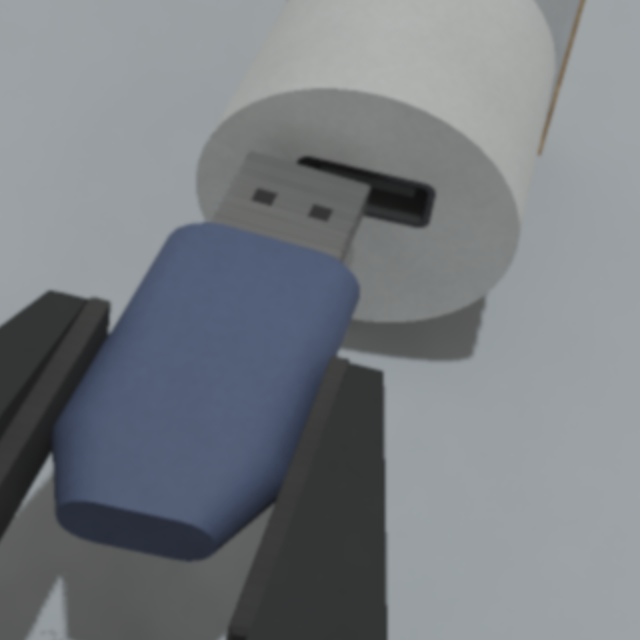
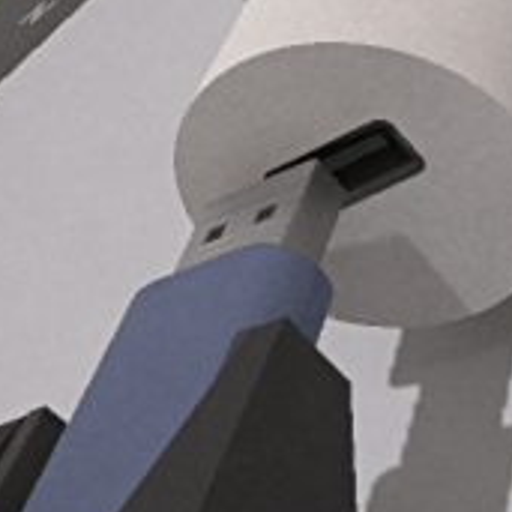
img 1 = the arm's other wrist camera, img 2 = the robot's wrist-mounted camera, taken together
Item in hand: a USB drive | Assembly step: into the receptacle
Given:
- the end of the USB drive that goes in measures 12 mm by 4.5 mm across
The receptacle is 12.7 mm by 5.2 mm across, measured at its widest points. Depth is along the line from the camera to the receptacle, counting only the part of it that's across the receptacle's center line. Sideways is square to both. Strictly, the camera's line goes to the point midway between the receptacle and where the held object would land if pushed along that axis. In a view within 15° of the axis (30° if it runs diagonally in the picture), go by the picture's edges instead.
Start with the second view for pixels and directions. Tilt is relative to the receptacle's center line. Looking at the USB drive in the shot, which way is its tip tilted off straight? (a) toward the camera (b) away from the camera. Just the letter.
a
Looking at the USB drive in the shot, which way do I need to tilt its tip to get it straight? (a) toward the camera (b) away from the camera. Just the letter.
b
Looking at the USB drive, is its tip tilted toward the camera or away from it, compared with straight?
toward
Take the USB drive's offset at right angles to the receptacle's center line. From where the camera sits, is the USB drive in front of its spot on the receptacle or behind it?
behind
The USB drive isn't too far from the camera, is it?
Yes, it is.
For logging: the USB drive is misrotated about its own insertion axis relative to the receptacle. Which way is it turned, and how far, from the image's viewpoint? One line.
clockwise 3 degrees
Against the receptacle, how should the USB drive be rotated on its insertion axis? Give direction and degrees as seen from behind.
Anticlockwise 3°
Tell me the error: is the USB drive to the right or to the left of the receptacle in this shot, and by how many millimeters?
To the left, 4.4 millimeters
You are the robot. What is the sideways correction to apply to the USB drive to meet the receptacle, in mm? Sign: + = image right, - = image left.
+4.4 mm
